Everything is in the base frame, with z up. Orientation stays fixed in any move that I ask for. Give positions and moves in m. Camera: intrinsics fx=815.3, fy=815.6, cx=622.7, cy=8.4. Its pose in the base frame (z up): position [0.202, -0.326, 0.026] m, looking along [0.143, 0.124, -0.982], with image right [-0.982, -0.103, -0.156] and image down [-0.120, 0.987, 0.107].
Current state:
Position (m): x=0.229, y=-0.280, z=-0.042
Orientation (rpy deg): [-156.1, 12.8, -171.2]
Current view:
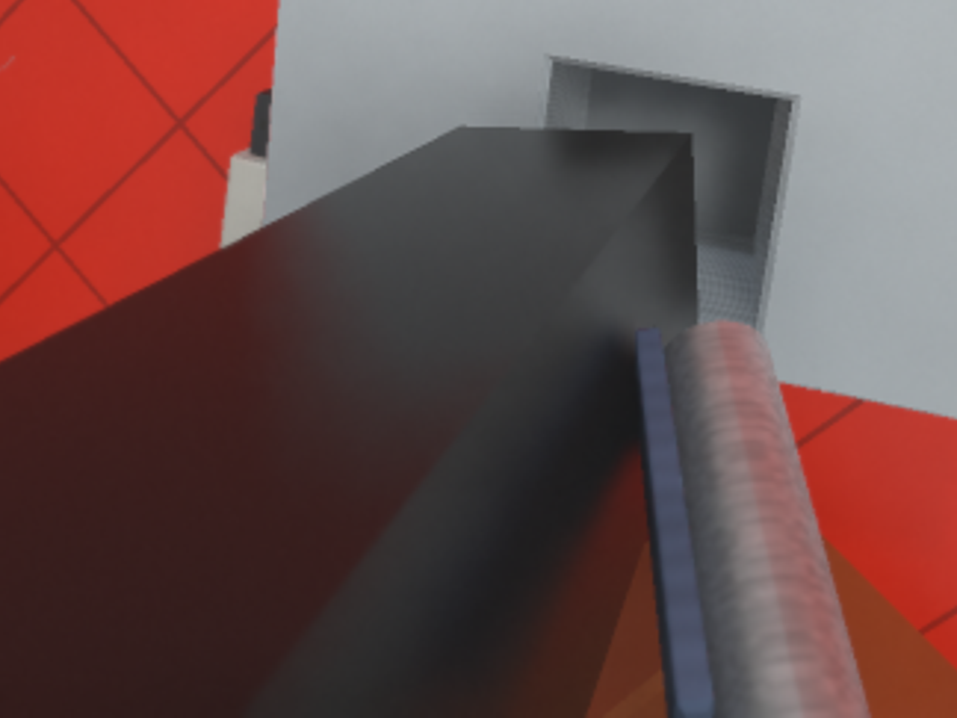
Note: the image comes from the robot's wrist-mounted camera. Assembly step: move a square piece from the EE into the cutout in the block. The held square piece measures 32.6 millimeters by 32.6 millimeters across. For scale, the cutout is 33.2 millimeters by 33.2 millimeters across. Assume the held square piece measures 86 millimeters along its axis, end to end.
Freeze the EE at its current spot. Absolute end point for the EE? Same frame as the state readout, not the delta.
x=0.229, y=-0.280, z=-0.042
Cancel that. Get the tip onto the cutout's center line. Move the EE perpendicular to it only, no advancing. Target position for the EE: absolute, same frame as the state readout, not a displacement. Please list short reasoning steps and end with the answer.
Now at x=0.229, y=-0.280, z=-0.042
Move by x=-0.009, y=-0.007, z=0.000
x: 0.229 - 0.009 = 0.220
y: -0.280 - 0.007 = -0.287
z: -0.042 + 0.000 = -0.042
=> x=0.220, y=-0.287, z=-0.042
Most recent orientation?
[-156.1, 12.8, -171.2]
